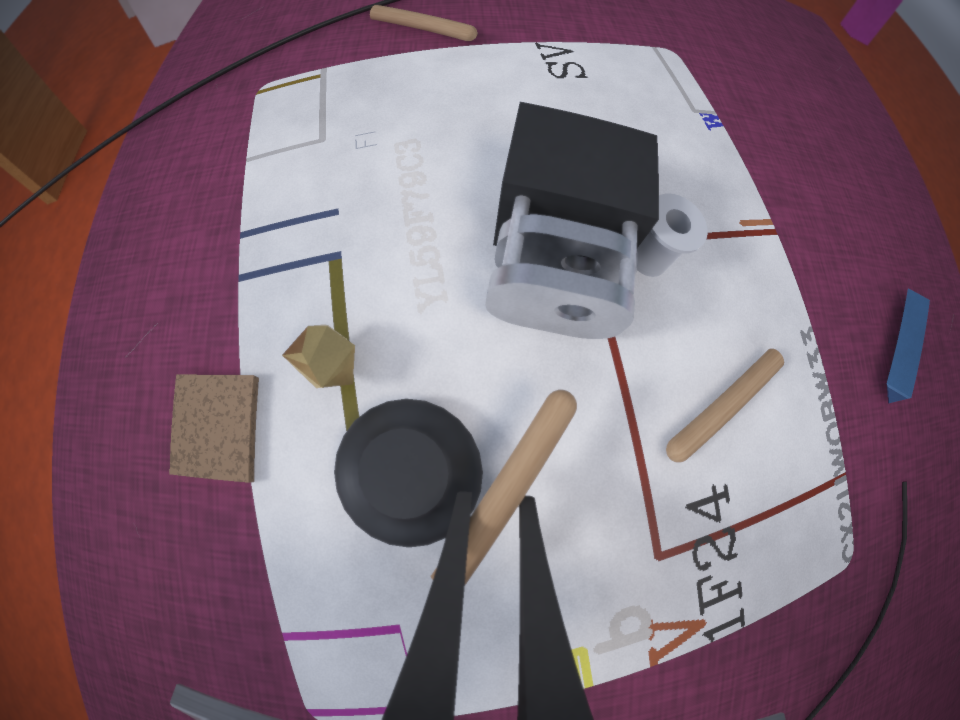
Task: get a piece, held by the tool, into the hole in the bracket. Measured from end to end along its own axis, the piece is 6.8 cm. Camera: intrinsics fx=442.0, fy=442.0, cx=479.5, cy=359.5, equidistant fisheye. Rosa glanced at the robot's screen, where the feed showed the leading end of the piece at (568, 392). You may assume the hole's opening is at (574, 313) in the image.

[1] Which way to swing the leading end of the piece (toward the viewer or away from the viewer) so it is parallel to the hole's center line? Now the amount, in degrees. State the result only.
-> Toward, 4°
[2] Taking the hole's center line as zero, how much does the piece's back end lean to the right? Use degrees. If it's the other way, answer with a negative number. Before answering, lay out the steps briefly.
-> Leading end at (568, 392)
50 mm back along its center line: (478, 535)
If it were straight, that would be at (539, 557)
The difference has a component of 63.1 px to the left
At about 3.45 px/mm, that's 63.1 / 3.45 = 18.3 mm
Its back end leans asin(18.3 / 50) = 21° that way, so its leading end points to the right
So: -21
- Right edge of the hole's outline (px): (591, 315)
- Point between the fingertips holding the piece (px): (495, 497)
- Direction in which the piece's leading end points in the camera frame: [0.54, -0.81, 0.21]
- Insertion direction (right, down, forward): [0.19, -0.95, 0.24]
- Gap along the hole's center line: 25.8 mm
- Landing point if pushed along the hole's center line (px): (579, 313)
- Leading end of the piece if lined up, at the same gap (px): (563, 392)
